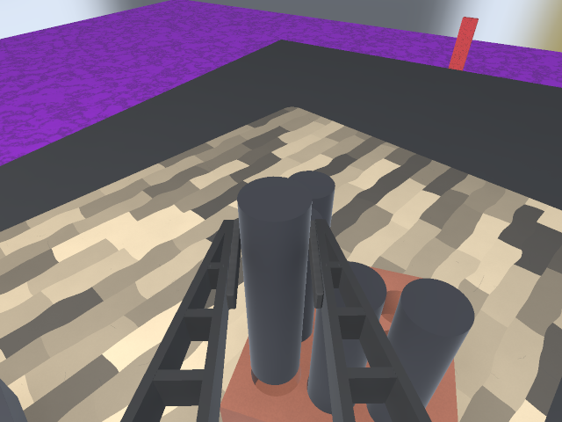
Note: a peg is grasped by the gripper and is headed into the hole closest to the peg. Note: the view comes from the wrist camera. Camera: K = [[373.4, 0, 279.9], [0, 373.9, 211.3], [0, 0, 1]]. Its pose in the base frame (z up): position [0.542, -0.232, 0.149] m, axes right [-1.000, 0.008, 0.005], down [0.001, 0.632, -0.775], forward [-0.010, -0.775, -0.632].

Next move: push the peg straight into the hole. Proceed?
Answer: Yes. It's lined up and straight, so slide it straight in.
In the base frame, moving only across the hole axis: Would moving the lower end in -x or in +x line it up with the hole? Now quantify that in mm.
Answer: 0 mm
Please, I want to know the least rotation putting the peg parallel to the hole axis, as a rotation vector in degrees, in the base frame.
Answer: [0, 0, 0]
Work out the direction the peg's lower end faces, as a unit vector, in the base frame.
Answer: [0.00, 0.00, -1.00]
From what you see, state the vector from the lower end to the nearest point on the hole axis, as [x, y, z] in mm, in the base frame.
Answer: [-0.5, 0.2, 0.0]
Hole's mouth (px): (276, 370)
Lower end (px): (275, 360)
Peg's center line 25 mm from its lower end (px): (275, 330)
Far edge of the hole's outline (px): (276, 348)
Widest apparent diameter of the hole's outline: 50 px
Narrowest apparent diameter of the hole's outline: 48 px
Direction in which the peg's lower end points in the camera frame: [-0.01, 0.78, 0.63]
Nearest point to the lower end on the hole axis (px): (276, 361)
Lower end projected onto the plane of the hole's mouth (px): (275, 370)
